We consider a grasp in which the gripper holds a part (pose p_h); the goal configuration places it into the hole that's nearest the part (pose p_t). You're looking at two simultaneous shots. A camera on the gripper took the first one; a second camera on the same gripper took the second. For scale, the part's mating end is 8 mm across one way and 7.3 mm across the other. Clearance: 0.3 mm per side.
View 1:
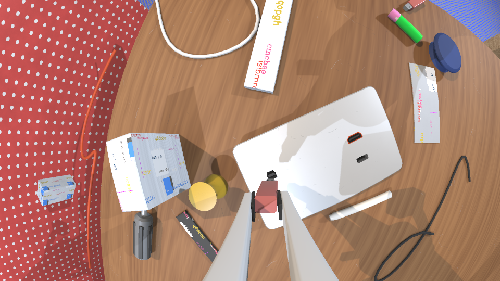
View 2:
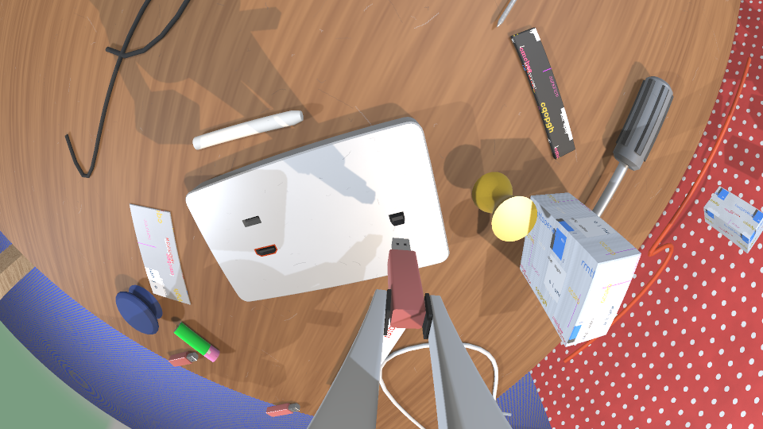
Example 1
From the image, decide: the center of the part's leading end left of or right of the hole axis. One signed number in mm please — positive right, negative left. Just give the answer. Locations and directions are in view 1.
0.6

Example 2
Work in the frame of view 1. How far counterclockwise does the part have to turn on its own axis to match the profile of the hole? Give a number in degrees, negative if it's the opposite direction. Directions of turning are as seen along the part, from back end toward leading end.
21

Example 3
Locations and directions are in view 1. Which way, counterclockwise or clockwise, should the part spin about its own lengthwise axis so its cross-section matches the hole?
Counterclockwise

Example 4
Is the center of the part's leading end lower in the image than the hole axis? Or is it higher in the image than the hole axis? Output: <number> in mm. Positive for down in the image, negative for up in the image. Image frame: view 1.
0.9

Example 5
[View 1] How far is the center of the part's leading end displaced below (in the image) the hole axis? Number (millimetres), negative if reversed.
0.9
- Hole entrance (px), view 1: (271, 175)
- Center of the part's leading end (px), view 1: (270, 183)
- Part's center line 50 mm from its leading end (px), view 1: (265, 204)
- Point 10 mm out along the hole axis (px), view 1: (271, 177)
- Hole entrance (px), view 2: (397, 219)
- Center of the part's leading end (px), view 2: (399, 244)
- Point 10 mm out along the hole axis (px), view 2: (398, 227)
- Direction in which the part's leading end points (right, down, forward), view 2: [-0.02, -0.43, 0.90]
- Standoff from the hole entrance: 28.7 mm
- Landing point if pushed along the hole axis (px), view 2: (396, 217)
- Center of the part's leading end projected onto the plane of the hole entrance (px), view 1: (272, 176)

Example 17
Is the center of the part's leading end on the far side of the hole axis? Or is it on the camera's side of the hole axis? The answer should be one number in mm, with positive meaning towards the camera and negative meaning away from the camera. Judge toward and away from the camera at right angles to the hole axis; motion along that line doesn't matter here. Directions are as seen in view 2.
1.0

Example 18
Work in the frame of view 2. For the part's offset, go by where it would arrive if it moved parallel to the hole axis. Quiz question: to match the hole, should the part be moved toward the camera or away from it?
Away from it
